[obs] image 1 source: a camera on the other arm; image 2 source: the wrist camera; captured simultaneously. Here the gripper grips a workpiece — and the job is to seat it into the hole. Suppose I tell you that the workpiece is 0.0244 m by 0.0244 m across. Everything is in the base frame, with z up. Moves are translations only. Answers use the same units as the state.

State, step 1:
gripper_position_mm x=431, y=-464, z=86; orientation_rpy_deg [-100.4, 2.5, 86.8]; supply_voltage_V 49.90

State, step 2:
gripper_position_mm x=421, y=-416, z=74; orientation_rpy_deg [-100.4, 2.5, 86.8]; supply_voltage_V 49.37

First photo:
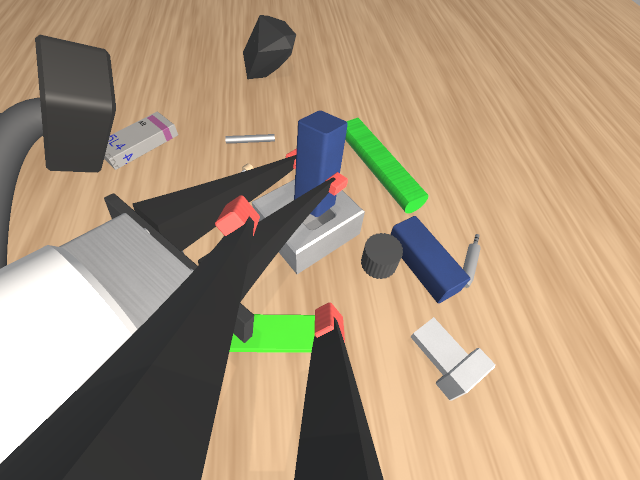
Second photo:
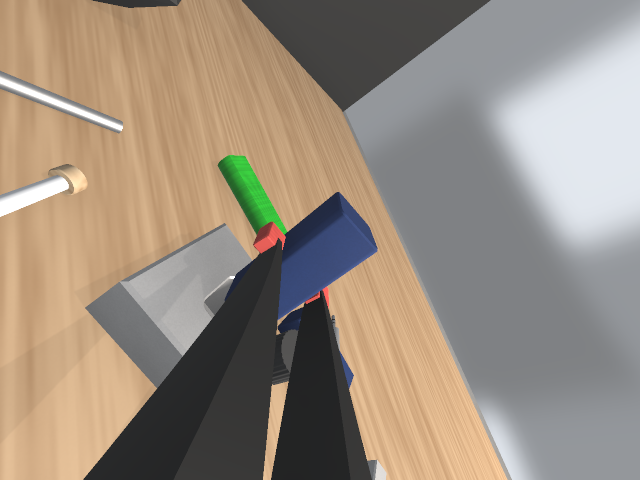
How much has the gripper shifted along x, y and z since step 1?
x=-10, y=48, z=-12

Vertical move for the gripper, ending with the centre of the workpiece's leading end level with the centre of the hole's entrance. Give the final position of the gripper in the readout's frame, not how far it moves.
x=421, y=-416, z=63
